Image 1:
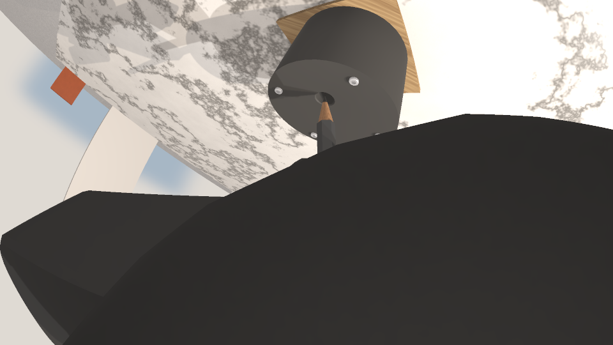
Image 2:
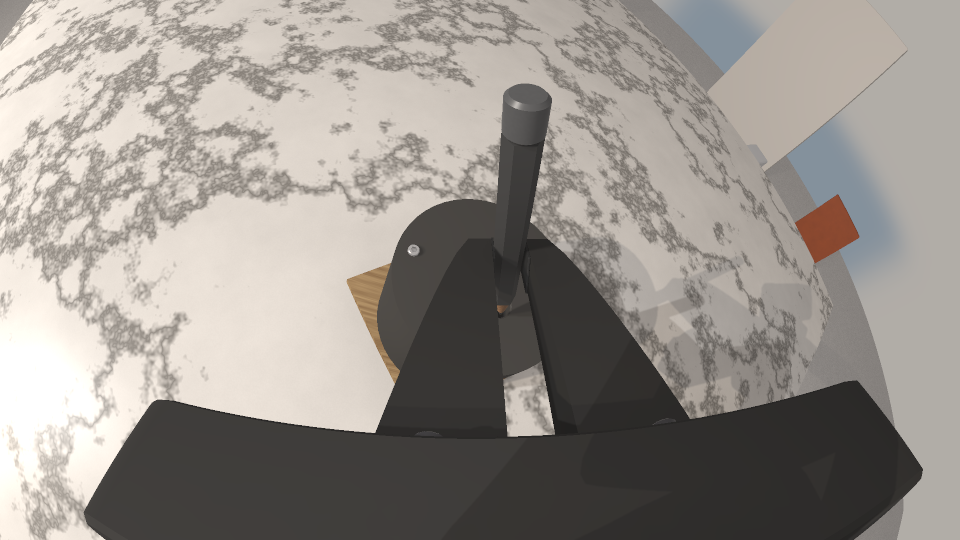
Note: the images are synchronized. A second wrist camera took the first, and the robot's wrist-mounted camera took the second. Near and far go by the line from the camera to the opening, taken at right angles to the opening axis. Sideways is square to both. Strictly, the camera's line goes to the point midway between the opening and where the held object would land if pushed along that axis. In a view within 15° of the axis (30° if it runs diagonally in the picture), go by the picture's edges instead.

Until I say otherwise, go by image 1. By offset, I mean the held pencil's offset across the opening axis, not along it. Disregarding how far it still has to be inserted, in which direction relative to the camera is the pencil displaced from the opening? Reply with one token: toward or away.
toward
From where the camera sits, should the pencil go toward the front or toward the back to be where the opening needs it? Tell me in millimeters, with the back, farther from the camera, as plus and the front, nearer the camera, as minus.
+5 mm
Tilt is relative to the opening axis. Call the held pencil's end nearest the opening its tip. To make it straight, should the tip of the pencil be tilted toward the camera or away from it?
The tip should be tilted 2° away from the camera.
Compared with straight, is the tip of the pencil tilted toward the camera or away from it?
The tip is tilted 2° toward the camera.
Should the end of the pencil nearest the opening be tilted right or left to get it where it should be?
right
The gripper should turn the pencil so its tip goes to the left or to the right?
So the tip goes to the right.
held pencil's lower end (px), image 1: [324, 96]
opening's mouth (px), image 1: [324, 99]
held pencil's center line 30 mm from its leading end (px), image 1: [326, 143]
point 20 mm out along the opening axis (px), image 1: [314, 125]
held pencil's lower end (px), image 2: [500, 313]
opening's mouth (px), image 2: [498, 305]
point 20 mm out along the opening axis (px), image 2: [518, 288]
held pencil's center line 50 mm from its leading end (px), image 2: [509, 250]
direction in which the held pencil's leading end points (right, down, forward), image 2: [0.00, 0.51, 0.86]
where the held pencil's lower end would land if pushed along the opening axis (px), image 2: [498, 315]
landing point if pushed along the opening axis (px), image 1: [325, 94]
